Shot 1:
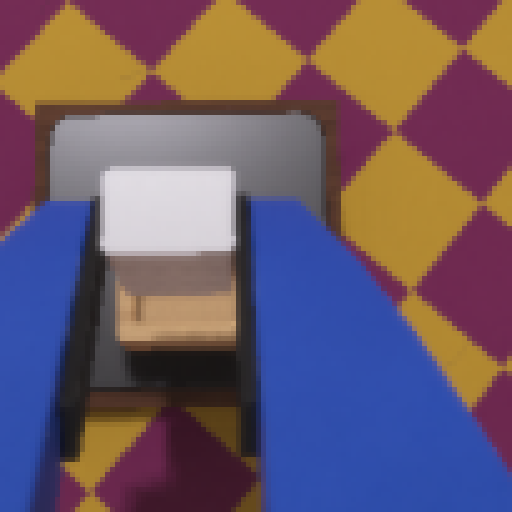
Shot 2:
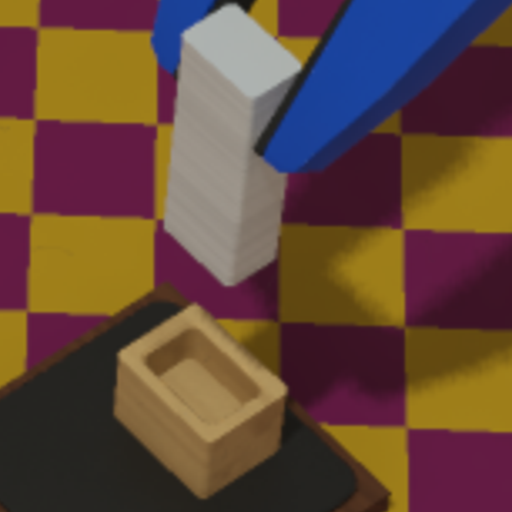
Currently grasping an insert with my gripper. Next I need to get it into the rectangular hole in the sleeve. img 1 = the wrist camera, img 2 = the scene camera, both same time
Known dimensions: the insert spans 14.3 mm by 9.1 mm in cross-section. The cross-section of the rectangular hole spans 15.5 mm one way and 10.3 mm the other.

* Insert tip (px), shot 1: (178, 260)
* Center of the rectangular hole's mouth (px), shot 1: (186, 288)
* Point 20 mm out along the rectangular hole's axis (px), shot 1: (183, 270)
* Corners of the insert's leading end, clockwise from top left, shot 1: (124, 226), (232, 224), (233, 294), (123, 296)
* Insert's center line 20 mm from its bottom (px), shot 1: (173, 237)
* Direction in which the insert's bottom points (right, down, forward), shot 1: [-0.03, 0.32, 0.95]
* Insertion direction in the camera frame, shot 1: [-0.03, 0.32, 0.95]
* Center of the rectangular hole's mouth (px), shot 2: (202, 372)
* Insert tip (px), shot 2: (219, 240)
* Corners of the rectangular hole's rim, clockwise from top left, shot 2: (140, 356), (194, 321), (265, 388), (210, 424)
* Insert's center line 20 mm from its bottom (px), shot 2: (230, 146)
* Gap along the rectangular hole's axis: 30.5 mm
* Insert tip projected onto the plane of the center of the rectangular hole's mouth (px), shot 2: (204, 373)
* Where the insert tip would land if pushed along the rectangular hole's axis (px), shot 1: (184, 288)

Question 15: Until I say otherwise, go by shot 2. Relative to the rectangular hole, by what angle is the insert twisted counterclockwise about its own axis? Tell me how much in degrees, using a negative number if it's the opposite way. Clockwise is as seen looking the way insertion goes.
0.0

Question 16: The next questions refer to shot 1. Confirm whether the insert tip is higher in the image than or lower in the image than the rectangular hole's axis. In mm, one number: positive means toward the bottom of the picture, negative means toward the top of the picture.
0.0
